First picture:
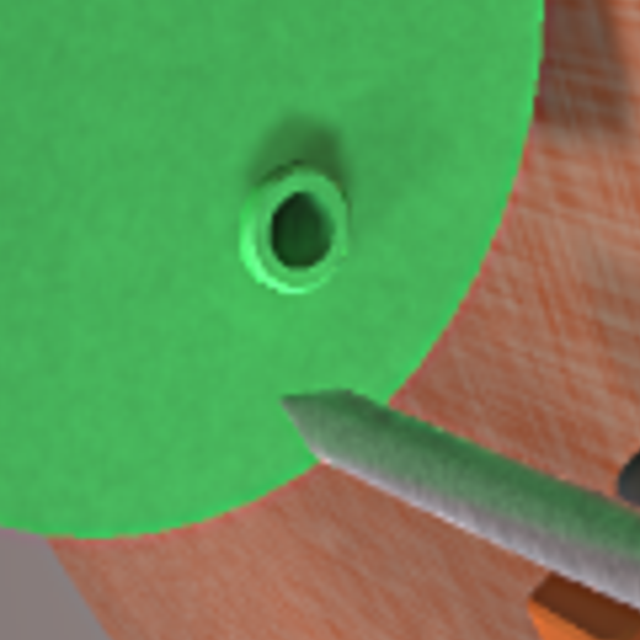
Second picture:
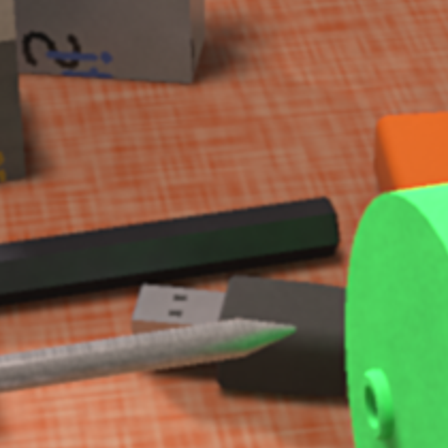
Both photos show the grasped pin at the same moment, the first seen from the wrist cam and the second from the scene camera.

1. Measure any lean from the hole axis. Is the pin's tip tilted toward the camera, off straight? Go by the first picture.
Yes.
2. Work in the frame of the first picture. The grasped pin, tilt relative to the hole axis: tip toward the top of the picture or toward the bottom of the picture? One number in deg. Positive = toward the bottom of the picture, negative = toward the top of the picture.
0
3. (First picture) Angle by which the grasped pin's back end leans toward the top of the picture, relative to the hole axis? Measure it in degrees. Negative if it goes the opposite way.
0
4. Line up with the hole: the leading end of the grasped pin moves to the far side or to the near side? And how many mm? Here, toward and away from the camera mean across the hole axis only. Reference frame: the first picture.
Far side, 1.6 mm
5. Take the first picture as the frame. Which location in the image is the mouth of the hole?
(302, 230)
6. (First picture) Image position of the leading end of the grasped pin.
(284, 401)
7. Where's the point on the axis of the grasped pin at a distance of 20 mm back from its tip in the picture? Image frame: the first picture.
(475, 487)
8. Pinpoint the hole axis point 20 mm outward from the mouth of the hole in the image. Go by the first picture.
(469, 273)
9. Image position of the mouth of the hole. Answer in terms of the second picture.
(371, 406)
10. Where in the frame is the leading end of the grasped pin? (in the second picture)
(295, 329)
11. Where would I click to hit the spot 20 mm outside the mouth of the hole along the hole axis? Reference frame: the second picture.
(197, 436)
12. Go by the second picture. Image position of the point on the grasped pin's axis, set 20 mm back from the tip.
(117, 356)
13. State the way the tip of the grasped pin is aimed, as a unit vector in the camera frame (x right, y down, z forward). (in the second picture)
[0.97, -0.14, 0.18]
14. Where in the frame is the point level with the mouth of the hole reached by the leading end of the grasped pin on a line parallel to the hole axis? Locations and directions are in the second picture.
(359, 318)
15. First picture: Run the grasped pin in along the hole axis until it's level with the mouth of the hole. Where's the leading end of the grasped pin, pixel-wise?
(232, 377)
